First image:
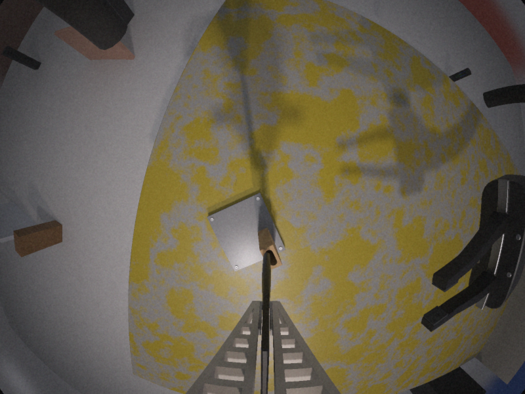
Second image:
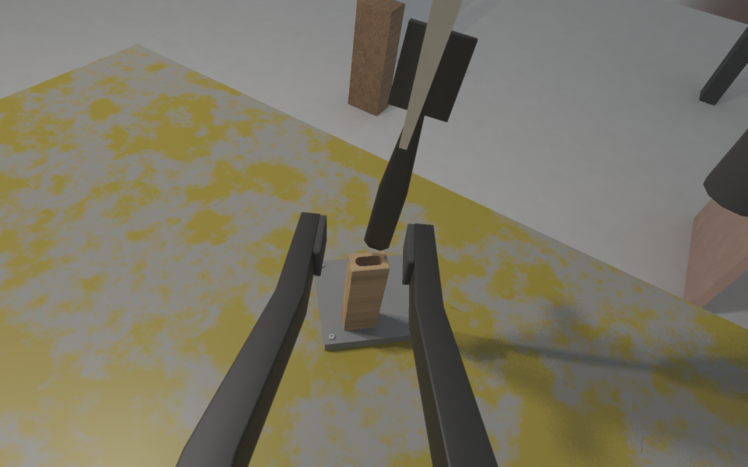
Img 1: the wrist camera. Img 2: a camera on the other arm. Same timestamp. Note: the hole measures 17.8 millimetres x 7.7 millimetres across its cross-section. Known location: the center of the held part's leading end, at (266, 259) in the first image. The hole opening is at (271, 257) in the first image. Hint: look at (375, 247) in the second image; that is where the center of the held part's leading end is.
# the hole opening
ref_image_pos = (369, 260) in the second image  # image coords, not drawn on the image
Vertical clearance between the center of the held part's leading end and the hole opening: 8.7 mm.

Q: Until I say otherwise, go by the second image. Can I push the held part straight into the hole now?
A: Not yet. Swing the held part's back end 5 degrees left and 4 degrees closer to the camera, pivoting on its leading end. Turn it 25 degrees counterclockwise, as seen from its back end. Shift the held part 2.1 mm left and 4.9 mm closer to the camera. Then slide it straight in.

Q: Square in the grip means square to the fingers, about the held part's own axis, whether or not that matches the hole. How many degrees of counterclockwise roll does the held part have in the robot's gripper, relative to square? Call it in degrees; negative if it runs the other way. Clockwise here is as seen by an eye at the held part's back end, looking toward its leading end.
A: 0
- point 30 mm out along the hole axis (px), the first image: (274, 270)
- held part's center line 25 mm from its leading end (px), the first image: (266, 269)
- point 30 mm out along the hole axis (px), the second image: (375, 229)
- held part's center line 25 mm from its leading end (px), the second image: (384, 218)
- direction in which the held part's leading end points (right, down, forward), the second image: [-0.20, 0.70, 0.69]
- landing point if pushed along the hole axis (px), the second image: (373, 255)
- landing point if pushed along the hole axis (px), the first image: (266, 256)
